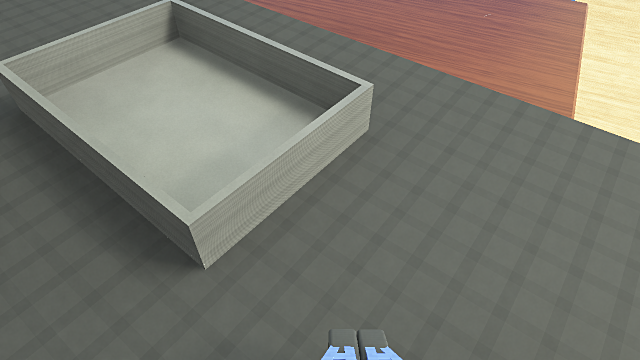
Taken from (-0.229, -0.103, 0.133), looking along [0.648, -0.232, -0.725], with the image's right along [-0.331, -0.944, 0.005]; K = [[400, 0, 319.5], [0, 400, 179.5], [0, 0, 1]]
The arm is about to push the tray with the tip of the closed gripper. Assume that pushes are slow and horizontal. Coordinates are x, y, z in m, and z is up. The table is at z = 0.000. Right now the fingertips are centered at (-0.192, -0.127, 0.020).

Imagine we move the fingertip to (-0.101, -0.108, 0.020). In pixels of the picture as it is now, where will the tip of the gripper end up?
(228, 152)

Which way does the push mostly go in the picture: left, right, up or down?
up

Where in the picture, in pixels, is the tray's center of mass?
(186, 106)

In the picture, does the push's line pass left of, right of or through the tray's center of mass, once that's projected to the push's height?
Through it

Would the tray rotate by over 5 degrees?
No.
